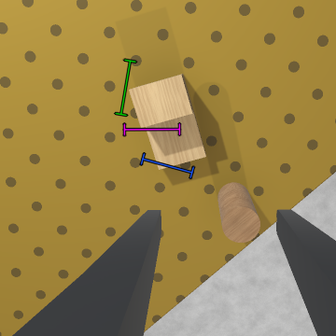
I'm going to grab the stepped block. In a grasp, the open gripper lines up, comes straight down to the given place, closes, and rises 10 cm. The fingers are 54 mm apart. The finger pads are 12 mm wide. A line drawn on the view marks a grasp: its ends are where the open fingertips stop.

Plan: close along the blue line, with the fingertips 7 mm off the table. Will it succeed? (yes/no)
no
